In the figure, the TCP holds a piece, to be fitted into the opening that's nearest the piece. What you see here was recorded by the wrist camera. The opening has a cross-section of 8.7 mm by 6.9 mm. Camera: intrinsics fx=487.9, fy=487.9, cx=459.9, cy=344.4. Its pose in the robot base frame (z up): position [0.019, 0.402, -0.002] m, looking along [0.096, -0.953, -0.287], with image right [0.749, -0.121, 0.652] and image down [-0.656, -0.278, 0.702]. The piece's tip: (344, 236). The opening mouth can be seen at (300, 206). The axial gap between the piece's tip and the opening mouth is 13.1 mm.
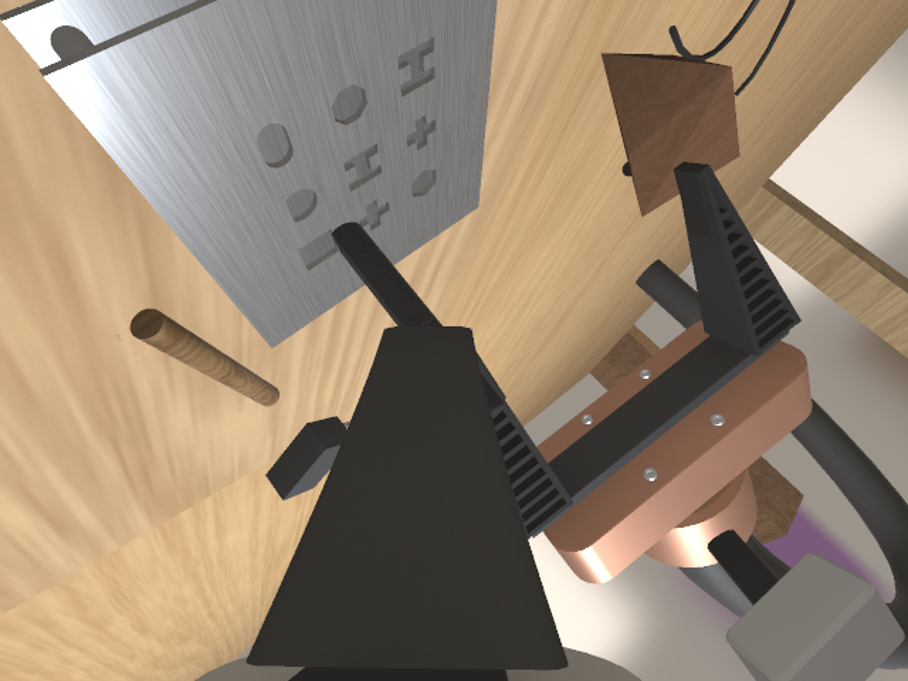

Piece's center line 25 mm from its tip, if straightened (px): (416, 315)
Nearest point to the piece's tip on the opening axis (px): (334, 243)
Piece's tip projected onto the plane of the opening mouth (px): (310, 198)
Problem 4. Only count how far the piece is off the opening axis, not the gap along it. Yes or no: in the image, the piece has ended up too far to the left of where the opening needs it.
No
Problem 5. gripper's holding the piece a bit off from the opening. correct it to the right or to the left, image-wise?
to the left
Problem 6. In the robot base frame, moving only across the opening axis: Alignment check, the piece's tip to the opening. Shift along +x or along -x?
-x
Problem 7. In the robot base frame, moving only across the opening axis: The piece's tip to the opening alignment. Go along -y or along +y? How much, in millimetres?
0 mm
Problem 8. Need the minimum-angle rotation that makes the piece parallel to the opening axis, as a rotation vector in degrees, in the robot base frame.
[1, 3, 0]
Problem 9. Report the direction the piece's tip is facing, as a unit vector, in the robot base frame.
[0.06, -0.02, -1.00]
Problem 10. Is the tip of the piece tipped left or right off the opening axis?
Right
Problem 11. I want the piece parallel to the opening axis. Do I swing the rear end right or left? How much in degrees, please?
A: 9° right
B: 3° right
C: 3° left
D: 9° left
B
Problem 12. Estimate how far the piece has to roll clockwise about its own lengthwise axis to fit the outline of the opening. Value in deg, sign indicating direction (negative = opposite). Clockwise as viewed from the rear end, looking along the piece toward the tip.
4
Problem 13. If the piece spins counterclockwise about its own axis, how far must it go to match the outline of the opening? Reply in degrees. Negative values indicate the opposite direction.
-4
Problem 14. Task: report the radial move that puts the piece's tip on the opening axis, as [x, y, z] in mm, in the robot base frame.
[-2.7, 0.1, 0.0]
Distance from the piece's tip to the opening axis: 3 mm
